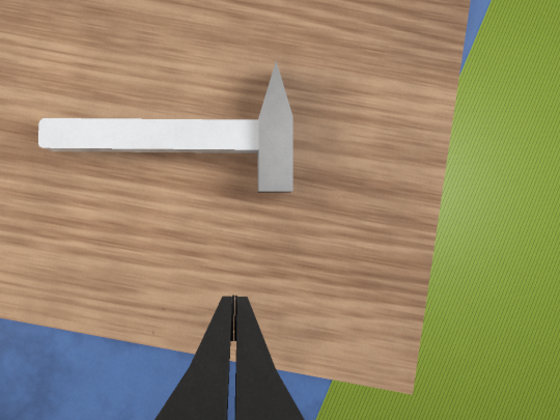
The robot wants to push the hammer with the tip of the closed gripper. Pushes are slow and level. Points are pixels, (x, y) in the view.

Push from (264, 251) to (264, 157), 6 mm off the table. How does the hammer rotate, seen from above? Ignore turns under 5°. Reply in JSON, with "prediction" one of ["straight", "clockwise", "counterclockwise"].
{"prediction": "straight"}
